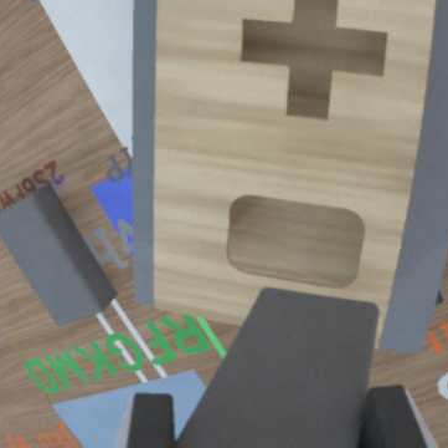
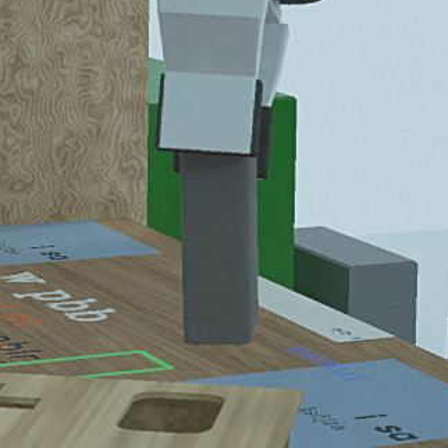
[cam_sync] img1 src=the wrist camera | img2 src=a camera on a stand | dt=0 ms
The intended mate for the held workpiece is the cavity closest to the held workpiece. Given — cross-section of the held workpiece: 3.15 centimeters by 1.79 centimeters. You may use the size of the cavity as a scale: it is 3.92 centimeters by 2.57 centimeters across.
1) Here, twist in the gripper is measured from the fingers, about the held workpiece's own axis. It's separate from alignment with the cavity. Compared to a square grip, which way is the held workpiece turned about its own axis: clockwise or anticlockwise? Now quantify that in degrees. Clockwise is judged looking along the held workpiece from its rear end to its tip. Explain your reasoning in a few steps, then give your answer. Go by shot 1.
Across its tip, its midline runs from [258, 314] to [375, 332]
Square in the fingers, that would run from [258, 314] to [376, 332]
So it's rolled about 1° clockwise
Final answer: 1° clockwise
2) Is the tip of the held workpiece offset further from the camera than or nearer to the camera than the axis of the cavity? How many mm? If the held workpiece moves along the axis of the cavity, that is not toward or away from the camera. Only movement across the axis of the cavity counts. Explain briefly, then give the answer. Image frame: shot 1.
Shot 1: tip at [316, 324], cavity at [293, 242]
Shot 2: tip at [221, 328], cavity at [171, 411]
Let g be the gap along the axis, d the offset away from shot 1's camera, and s the offset to the right in shot 1
s ≈ 12.2 mm
In shot 1 it looks 18.0 mm out along the axis: 0.46 g + 0.88 d - 0.07 s = 18.0
In shot 2 it looks 22.5 mm out along the axis: 0.96 g - 0.07 d + 0.26 s = 22.5
Solving: g = 20.9 mm, d = 10.5 mm
Final answer: 10.5 mm further
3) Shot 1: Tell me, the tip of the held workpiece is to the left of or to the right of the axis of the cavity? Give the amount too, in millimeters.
12.2 mm right
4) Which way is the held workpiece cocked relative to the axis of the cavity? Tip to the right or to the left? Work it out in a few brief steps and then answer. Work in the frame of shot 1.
Tip at [316, 324]
30 mm back along its center line: [291, 395]
If it were straight, that would be at [297, 399]
The difference has a component of 6.7 px to the left
At about 4.58 px/mm, that's 6.7 / 4.58 = 1.5 mm
Its rear end leans asin(1.5 / 30) = 3° that way, so its tip points to the right
Final answer: right
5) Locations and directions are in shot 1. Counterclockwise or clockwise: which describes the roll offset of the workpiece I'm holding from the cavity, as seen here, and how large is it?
Counterclockwise, 2°.
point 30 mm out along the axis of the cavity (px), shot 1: [273, 297]
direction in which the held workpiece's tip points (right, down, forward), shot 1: [0.34, -0.26, 0.91]
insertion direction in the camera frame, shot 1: [0.29, -0.29, 0.91]
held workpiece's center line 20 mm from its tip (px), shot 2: [220, 256]
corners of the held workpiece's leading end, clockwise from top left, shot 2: [195, 312], [259, 312], [249, 345], [182, 344]
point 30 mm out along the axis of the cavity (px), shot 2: [172, 301]
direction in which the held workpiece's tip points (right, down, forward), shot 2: [0.02, 0.98, 0.18]
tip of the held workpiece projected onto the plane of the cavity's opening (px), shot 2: [220, 403]
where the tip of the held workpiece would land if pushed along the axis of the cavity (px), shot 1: [325, 284]
